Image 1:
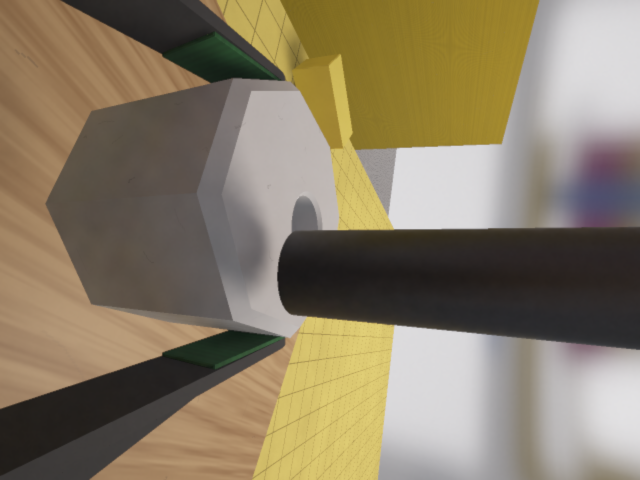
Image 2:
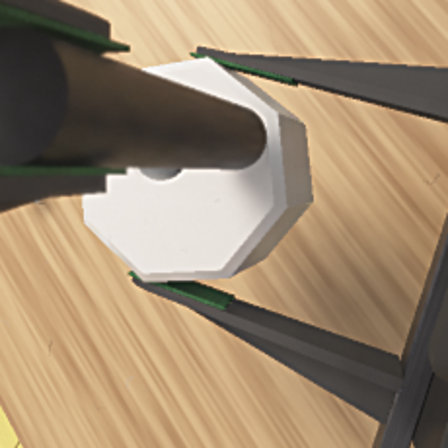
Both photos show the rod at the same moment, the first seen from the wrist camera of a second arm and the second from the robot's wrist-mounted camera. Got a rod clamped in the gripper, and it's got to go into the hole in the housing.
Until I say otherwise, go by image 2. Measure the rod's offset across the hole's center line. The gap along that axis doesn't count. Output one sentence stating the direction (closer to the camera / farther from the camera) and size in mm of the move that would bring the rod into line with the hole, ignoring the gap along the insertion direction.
Move it 19.5 mm farther from the camera.

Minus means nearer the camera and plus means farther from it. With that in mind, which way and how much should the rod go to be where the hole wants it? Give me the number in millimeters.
+19.5 mm

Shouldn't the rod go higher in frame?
No

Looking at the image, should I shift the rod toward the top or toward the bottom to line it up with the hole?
Shift it toward the bottom of the image.
